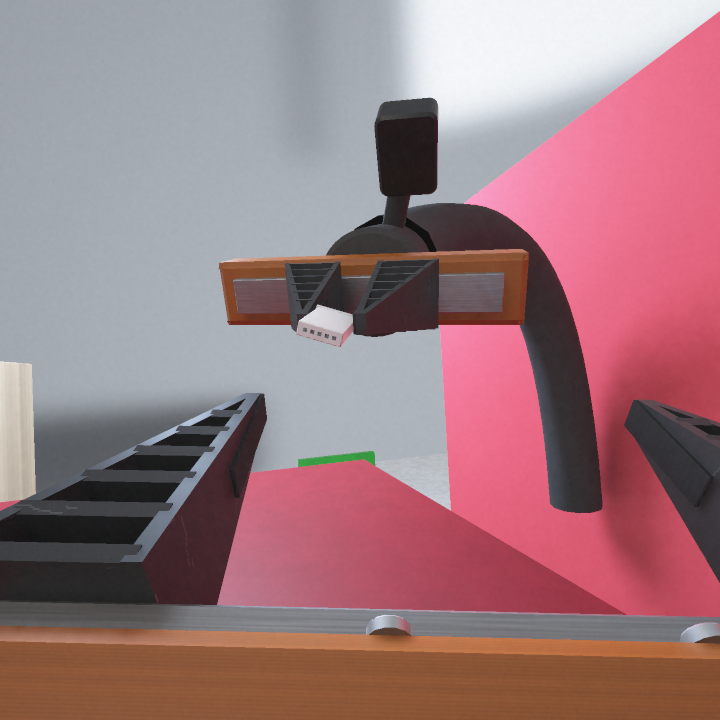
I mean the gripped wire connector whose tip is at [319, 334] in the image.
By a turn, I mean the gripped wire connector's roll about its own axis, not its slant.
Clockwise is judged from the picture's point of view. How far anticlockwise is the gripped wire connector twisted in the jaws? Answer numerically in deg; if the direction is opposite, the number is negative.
-16
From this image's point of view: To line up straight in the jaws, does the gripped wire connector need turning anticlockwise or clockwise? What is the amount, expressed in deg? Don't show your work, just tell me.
16° anticlockwise
